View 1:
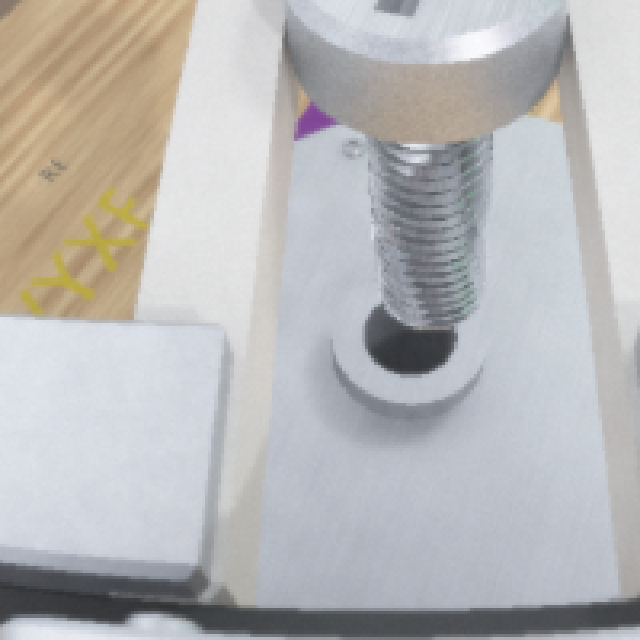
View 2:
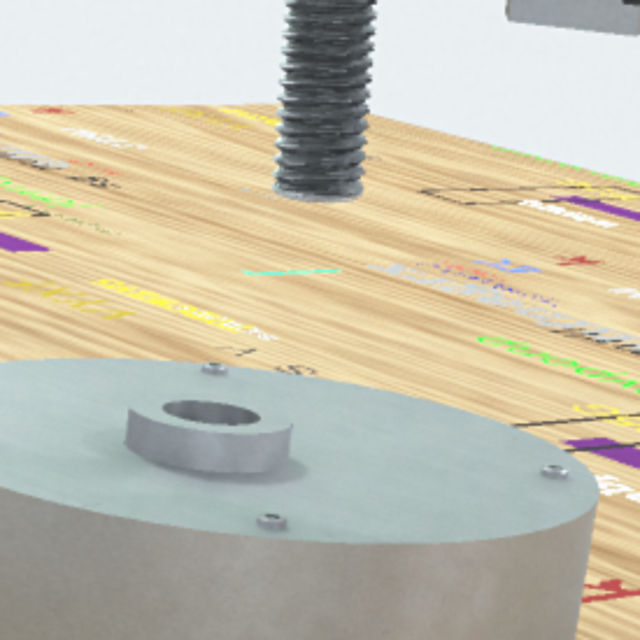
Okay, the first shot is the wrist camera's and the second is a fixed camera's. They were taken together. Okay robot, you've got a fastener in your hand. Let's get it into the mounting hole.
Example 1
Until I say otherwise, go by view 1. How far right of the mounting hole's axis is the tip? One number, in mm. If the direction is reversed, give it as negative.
+3
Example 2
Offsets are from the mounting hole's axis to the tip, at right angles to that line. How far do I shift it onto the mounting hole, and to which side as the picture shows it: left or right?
3 mm to the left
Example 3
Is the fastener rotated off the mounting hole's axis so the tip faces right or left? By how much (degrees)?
4° right
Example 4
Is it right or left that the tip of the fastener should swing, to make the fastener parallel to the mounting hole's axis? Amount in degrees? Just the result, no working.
4° left
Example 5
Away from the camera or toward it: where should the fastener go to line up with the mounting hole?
Away from it
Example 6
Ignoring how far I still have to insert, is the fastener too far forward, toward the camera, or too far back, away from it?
It's too far forward.
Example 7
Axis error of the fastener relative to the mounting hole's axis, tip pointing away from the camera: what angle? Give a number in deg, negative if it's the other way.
-1
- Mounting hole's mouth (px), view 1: (409, 335)
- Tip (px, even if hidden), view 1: (432, 287)
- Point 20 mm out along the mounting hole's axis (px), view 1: (415, 278)
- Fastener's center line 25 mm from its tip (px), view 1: (430, 180)
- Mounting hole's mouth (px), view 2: (211, 412)
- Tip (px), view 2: (317, 193)
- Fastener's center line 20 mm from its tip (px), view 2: (325, 72)
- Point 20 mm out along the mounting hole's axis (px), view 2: (224, 298)
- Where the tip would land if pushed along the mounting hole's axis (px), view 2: (287, 426)
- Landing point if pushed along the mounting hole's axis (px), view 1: (417, 402)
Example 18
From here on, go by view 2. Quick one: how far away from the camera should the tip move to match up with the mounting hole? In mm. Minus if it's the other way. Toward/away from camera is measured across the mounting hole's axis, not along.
+4
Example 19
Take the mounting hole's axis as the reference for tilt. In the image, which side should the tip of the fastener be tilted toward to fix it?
Left
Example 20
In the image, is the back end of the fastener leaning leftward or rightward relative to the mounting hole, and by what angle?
Leftward, 3°
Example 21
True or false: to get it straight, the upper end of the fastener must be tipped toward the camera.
False
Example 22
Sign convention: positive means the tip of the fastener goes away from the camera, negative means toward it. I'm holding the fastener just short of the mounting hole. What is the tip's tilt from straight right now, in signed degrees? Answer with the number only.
3
